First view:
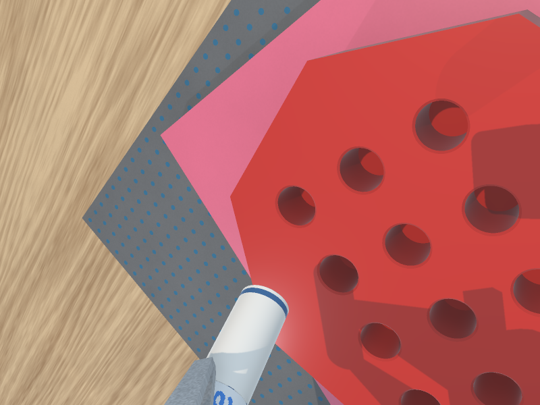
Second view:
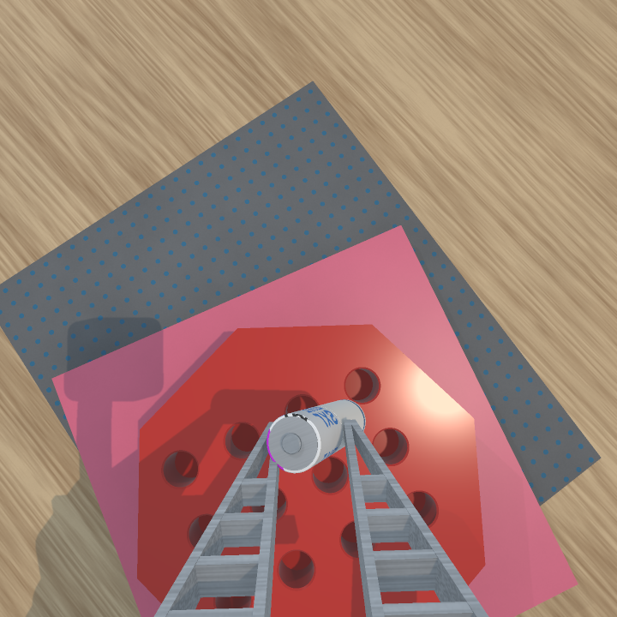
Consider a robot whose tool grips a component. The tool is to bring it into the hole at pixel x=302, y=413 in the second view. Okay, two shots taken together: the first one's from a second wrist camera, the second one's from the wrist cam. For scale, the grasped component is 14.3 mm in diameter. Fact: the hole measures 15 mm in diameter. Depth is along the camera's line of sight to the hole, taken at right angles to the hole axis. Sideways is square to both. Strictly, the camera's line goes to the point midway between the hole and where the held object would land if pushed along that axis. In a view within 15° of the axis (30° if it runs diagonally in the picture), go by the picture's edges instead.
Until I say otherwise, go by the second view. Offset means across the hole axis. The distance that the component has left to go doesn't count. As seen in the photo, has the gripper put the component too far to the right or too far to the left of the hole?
It has put it too far to the right.
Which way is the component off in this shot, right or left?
It's off to the right.
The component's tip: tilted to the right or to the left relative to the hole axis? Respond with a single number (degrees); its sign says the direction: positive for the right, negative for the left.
20
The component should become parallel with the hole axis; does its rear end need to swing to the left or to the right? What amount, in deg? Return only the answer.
right, 20°
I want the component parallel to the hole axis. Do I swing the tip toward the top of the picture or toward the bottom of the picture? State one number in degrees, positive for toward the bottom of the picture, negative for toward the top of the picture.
1
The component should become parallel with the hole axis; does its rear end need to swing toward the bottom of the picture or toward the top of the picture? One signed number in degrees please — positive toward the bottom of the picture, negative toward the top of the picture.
-1
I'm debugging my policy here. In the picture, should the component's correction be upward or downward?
Downward
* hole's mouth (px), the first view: [337, 274]
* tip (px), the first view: [265, 301]
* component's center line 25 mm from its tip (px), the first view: [227, 379]
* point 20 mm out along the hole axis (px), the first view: [315, 302]
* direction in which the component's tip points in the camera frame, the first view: [0.36, -0.64, 0.68]
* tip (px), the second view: [345, 420]
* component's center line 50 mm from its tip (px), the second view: [292, 443]
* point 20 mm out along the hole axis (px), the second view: [302, 417]
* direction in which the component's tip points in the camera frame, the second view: [0.33, 0.11, 0.94]
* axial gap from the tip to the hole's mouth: 45.6 mm
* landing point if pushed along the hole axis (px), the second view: [336, 410]
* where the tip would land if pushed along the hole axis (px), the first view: [327, 237]
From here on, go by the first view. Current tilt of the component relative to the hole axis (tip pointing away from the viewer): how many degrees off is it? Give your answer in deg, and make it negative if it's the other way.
-14
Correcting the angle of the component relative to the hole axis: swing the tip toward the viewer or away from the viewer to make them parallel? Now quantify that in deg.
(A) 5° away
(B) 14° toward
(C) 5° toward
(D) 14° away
D
